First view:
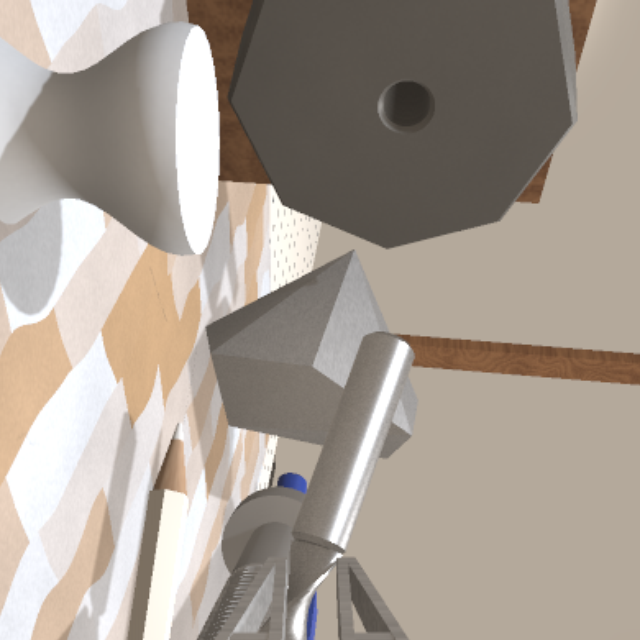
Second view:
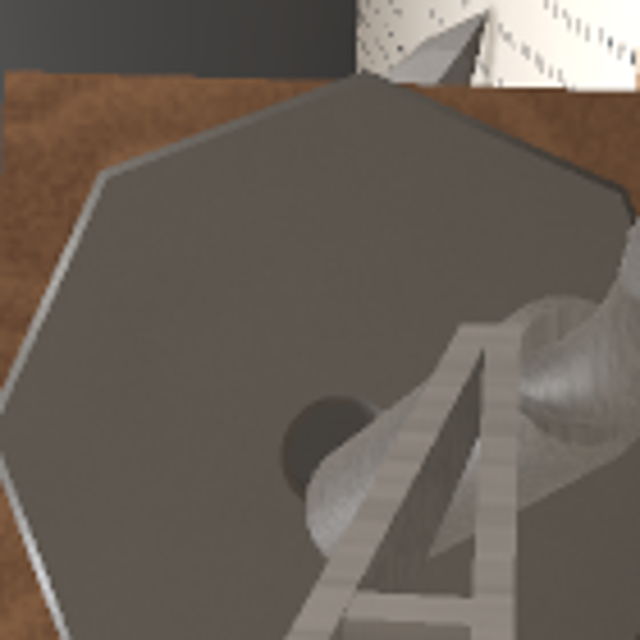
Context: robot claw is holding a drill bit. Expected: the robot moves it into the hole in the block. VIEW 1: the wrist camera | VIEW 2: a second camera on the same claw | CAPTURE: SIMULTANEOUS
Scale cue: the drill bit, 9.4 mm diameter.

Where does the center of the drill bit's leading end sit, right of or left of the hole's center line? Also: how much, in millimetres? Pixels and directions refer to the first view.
Right, 1 mm
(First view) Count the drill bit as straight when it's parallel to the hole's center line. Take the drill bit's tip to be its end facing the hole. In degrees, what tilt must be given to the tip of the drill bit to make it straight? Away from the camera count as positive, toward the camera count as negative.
+15.8°
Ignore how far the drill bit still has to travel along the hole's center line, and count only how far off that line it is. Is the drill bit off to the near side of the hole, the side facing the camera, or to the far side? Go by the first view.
near
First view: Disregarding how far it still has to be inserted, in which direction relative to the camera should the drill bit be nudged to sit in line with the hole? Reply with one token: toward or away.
away
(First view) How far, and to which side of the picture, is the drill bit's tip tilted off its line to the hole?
13.6° to the right
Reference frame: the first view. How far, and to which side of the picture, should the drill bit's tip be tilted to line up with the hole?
13.6° to the left
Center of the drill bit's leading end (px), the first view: (390, 343)
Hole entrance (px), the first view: (406, 107)
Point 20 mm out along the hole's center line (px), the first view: (399, 175)
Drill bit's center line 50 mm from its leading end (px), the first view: (290, 619)
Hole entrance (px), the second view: (341, 455)
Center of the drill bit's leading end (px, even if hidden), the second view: (367, 512)
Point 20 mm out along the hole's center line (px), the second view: (352, 466)
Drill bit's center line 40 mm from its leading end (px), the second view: (596, 364)
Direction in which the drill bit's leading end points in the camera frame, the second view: [-0.22, 0.25, 0.94]
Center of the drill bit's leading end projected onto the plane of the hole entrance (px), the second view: (328, 466)
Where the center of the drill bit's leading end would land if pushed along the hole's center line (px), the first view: (412, 102)
